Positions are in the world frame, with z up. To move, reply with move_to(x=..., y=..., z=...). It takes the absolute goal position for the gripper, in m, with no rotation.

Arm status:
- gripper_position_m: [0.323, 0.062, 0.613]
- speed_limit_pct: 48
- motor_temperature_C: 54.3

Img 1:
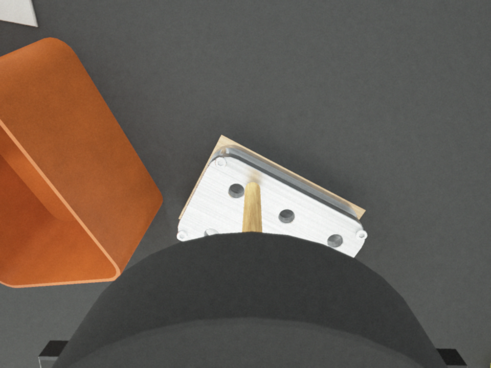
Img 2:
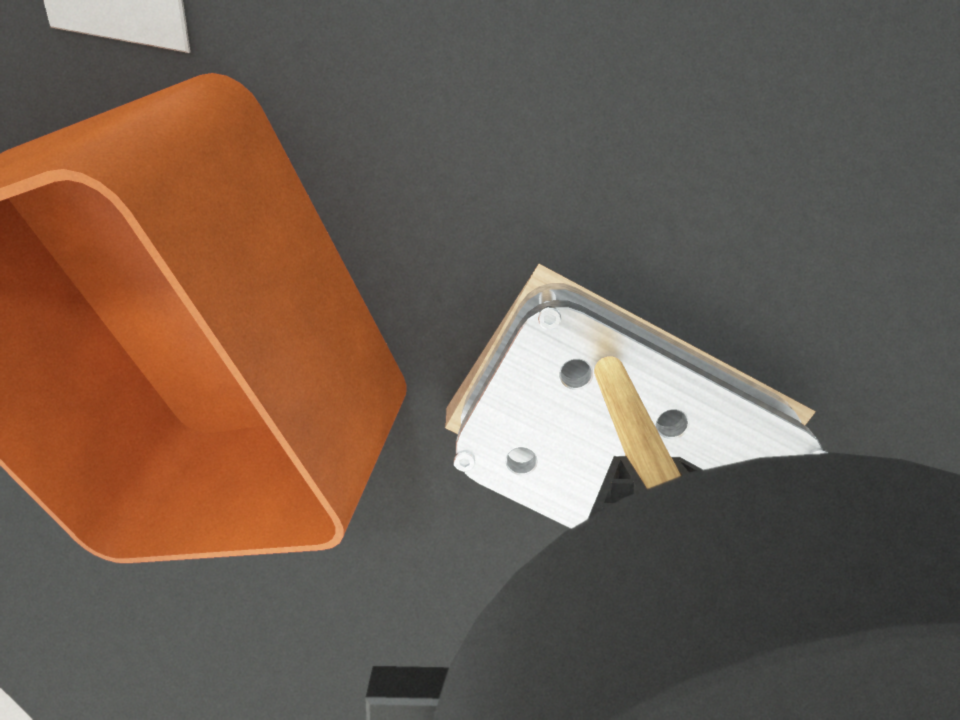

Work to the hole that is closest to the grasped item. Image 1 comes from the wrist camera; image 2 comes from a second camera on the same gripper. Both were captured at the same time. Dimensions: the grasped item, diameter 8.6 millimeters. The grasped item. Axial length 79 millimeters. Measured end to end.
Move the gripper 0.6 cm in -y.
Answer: move_to(x=0.323, y=0.056, z=0.613)
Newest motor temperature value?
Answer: 54.3 C
